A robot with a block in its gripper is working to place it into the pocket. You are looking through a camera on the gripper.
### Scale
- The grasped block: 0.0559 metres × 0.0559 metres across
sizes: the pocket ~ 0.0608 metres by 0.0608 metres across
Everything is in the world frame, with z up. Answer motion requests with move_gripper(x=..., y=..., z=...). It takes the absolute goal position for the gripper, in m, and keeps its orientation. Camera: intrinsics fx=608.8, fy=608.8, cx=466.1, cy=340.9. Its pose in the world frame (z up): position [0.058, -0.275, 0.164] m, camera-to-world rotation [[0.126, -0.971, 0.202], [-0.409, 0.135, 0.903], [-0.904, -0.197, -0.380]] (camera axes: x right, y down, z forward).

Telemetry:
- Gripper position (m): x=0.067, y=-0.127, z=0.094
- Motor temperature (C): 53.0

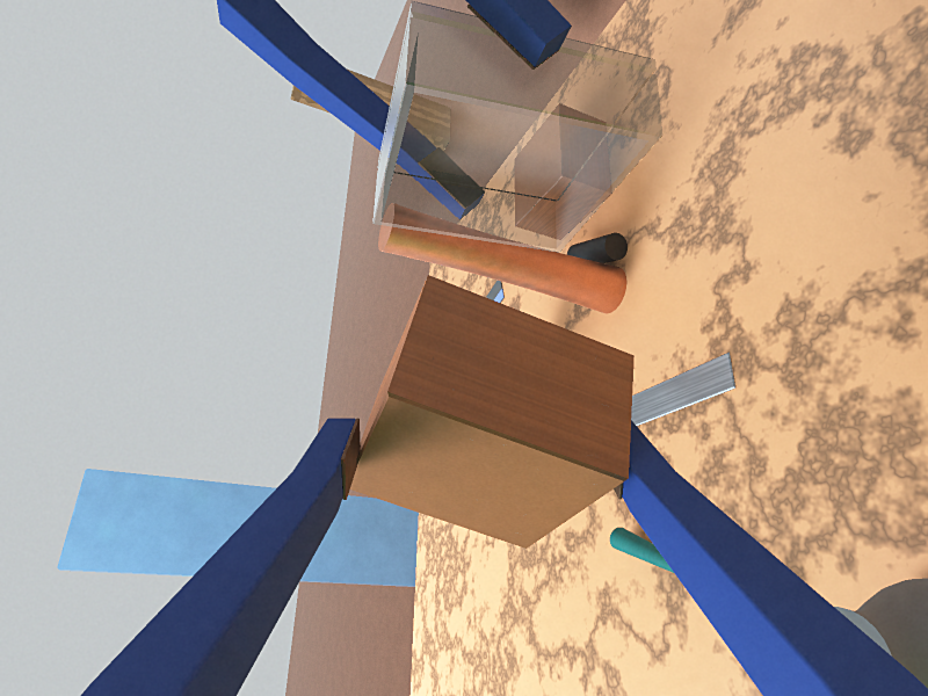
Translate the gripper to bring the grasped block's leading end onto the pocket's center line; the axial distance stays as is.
move_gripper(x=0.069, y=-0.140, z=0.100)

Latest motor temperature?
53.0 C

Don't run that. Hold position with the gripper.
move_gripper(x=0.067, y=-0.127, z=0.094)
